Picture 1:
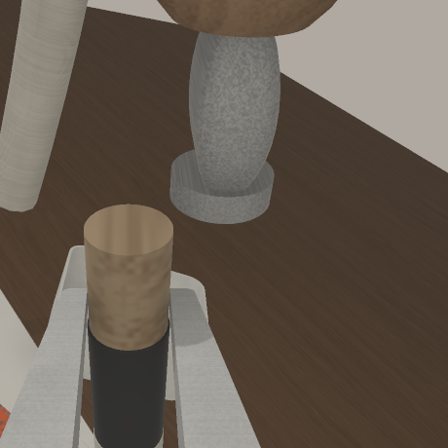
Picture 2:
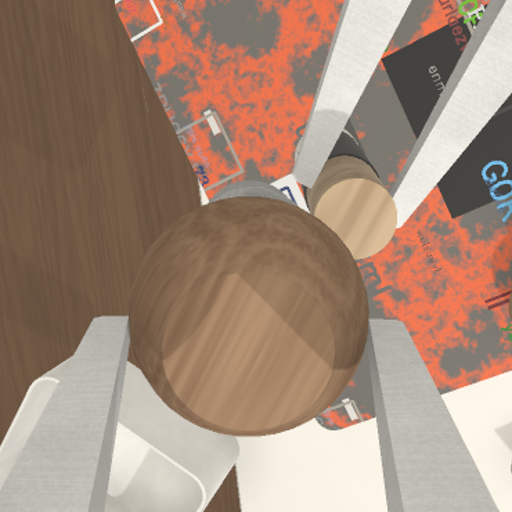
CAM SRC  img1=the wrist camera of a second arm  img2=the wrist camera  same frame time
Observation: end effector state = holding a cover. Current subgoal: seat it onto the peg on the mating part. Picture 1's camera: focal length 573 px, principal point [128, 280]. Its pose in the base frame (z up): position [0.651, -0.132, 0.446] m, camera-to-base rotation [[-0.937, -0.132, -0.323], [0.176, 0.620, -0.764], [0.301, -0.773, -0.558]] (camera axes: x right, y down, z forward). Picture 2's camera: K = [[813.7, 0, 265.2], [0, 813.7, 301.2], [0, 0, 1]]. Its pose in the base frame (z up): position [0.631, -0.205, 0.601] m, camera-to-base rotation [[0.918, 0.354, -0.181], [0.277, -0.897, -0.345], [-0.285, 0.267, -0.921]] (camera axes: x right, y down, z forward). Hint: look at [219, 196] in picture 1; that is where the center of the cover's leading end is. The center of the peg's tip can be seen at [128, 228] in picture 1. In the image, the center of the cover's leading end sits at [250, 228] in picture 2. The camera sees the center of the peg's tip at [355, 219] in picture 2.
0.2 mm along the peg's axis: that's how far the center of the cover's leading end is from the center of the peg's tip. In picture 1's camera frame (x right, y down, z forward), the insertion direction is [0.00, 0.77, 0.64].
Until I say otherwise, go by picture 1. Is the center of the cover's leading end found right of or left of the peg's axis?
Right

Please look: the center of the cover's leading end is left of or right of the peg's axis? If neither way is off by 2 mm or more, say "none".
Right

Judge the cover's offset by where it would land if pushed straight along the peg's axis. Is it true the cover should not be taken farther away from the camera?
Yes
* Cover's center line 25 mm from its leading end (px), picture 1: [228, 113]
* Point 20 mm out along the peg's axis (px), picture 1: [128, 160]
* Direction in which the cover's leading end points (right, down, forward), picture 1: [0.00, 0.77, 0.64]
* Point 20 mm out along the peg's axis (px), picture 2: [364, 239]
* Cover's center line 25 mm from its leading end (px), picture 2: [249, 254]
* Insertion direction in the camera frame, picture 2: [-0.01, -0.35, 0.94]
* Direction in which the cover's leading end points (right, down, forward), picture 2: [-0.01, -0.35, 0.94]
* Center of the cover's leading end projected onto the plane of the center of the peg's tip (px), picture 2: [250, 228]
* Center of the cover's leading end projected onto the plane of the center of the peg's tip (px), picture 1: [219, 197]

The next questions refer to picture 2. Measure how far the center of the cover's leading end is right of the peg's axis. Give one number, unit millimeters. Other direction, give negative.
-30.1

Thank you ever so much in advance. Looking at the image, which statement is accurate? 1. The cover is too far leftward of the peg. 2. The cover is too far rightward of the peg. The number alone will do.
1
